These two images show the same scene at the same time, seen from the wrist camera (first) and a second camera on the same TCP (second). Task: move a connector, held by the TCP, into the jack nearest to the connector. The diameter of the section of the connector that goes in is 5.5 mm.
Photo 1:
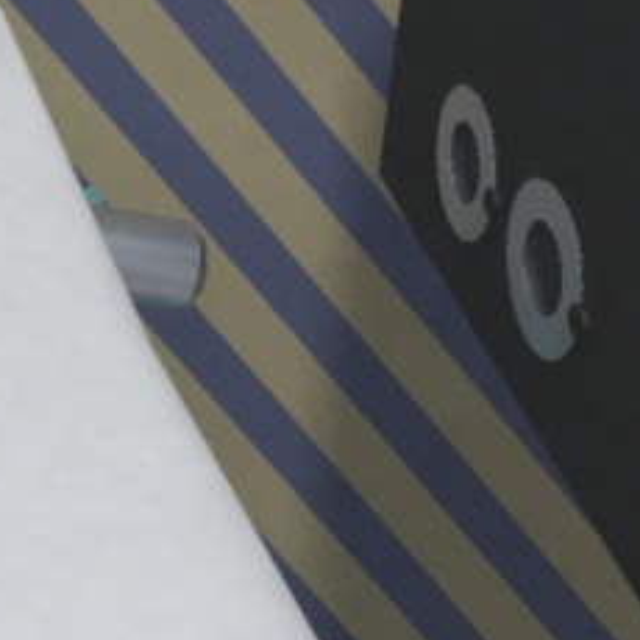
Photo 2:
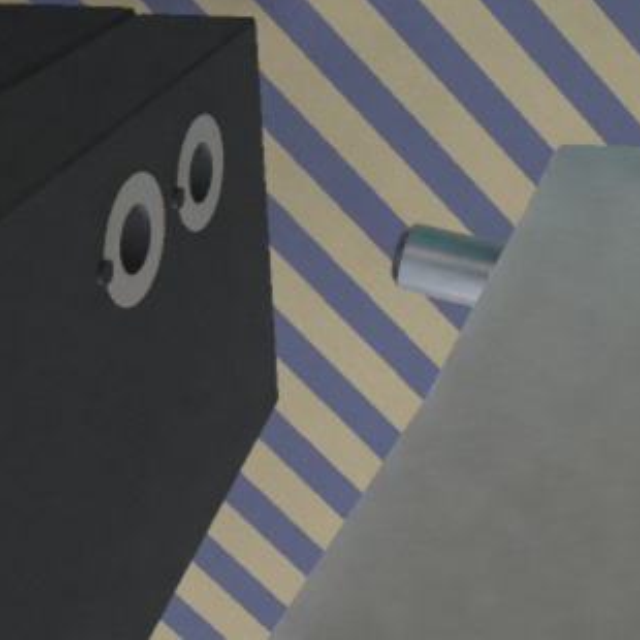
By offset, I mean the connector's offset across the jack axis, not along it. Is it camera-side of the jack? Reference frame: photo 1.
Yes.

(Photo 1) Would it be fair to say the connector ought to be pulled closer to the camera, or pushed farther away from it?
pushed

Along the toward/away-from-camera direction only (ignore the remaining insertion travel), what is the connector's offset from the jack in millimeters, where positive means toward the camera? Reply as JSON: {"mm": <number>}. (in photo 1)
{"mm": 0.9}

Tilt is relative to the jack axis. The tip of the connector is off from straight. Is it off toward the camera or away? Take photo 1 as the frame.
away

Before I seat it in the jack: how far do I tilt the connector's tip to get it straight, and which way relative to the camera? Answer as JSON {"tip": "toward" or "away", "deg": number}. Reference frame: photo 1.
{"tip": "toward", "deg": 9}

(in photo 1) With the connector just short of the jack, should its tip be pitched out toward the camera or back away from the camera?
Out toward the camera

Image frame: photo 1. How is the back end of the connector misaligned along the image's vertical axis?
Tilted up
